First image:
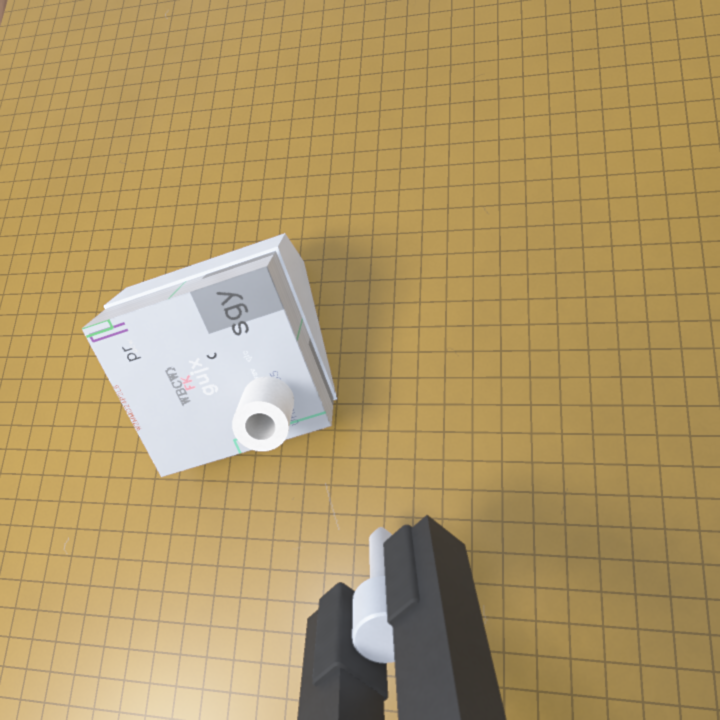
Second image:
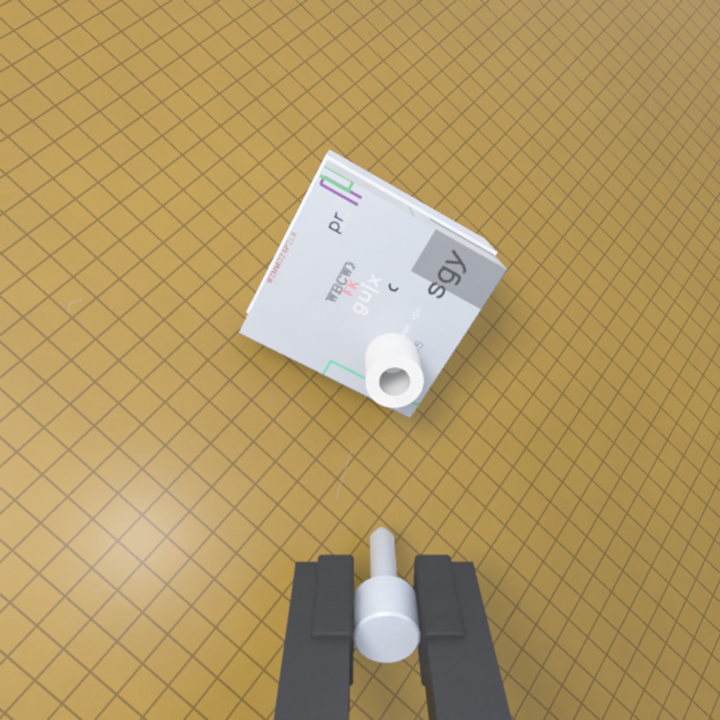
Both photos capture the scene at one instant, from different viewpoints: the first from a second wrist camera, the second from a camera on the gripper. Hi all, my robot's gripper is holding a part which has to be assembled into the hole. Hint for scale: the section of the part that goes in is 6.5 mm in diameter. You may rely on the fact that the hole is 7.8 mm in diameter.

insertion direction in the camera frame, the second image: [0.00, -0.38, 0.92]

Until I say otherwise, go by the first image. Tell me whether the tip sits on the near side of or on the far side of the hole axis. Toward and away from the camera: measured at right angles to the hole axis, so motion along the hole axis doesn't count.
far side

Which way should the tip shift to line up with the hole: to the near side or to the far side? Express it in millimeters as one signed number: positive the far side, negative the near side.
-29
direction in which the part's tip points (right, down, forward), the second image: [0.00, -0.38, 0.92]
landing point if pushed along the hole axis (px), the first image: (380, 530)
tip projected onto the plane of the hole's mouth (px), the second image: (381, 530)
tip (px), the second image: (381, 530)
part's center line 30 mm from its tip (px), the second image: (385, 613)
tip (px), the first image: (380, 530)
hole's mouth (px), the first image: (260, 426)
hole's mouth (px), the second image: (394, 381)

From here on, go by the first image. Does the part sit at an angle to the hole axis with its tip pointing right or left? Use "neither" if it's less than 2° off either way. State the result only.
neither
